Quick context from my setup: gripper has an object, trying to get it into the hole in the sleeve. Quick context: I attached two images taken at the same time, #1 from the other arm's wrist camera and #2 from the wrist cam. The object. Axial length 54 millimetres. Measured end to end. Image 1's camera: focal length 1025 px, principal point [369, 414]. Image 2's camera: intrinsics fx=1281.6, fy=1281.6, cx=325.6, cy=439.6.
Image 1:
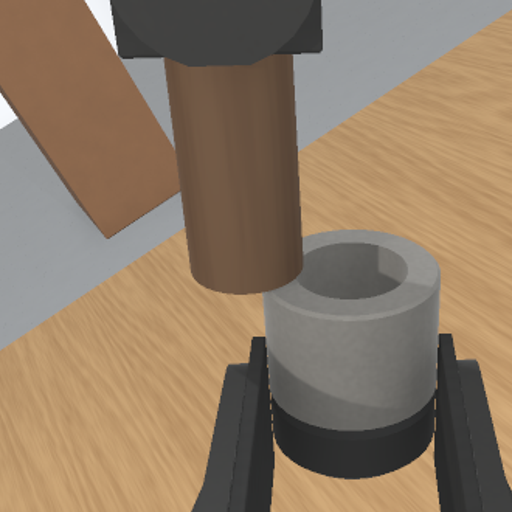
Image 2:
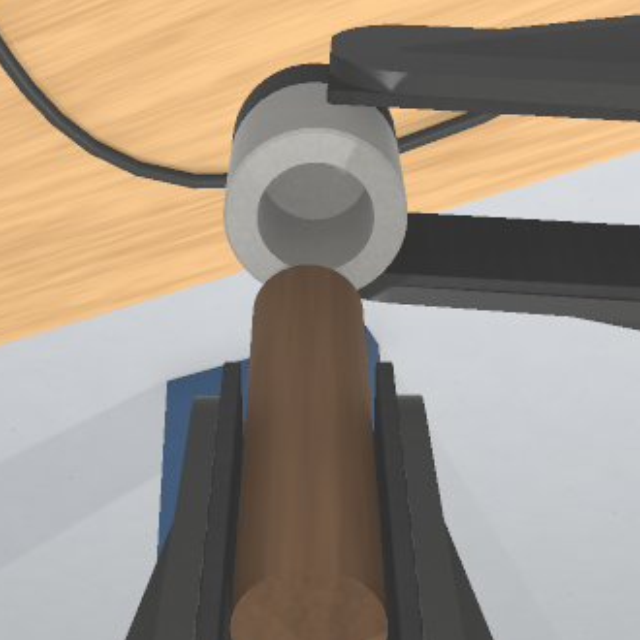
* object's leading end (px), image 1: [247, 265]
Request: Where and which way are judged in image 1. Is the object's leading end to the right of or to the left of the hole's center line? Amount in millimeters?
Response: 11.8 mm left
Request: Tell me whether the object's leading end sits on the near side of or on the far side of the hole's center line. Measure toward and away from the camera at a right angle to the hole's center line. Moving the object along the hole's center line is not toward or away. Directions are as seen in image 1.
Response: far side
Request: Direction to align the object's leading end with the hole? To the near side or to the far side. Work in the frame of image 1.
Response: near side
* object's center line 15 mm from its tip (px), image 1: [236, 139]
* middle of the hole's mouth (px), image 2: [315, 218]
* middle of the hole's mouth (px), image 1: [351, 269]
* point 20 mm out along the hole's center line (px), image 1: [347, 97]
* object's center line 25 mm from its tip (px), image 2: [308, 433]
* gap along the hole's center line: 0.5 mm
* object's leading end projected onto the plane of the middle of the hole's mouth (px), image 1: [247, 269]
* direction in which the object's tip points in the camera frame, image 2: [-0.01, -0.56, 0.83]
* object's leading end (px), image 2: [308, 314]
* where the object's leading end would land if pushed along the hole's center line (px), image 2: [308, 312]
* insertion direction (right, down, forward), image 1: [0.00, 0.79, 0.61]
